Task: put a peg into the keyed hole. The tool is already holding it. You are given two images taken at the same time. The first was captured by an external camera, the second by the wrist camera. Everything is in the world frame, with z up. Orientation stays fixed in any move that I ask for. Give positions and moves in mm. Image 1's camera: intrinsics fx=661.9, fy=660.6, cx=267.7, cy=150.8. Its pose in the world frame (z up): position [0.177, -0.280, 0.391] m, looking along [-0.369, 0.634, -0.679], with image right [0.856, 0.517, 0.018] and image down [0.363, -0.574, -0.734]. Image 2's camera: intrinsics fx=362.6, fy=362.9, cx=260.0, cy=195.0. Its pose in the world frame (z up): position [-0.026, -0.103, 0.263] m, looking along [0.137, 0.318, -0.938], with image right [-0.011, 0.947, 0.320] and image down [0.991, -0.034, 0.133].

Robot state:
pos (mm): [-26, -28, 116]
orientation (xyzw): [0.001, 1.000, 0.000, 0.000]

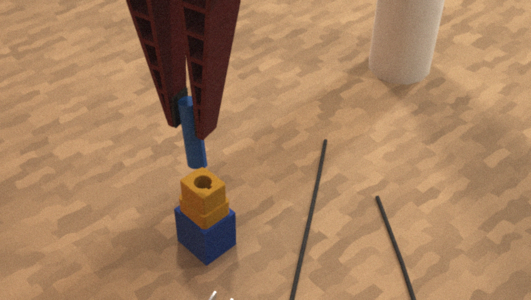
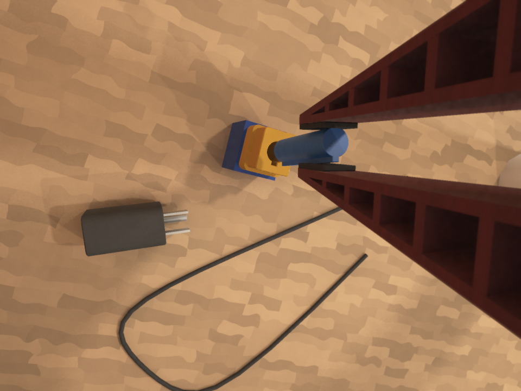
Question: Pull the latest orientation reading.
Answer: [0.001, 1.000, 0.000, 0.000]
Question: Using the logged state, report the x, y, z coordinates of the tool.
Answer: [-26, -28, 116]
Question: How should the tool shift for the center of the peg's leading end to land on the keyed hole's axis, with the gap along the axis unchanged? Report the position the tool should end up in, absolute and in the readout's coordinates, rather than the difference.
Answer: [-25, -24, 116]
